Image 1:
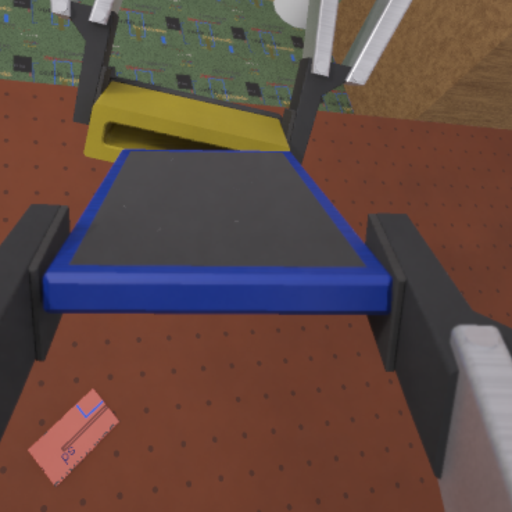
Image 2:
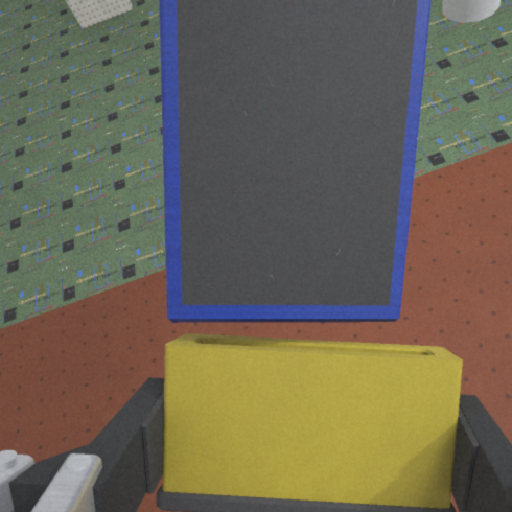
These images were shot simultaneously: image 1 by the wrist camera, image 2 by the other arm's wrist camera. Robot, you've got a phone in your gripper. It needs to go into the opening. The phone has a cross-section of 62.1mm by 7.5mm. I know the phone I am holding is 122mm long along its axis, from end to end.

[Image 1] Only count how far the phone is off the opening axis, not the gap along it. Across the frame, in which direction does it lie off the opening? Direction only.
right
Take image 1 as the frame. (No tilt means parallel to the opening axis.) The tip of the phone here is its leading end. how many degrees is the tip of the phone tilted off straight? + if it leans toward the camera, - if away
-8.3°
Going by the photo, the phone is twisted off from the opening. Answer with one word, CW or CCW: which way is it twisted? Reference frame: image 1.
CCW
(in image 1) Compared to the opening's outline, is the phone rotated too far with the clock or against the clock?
against
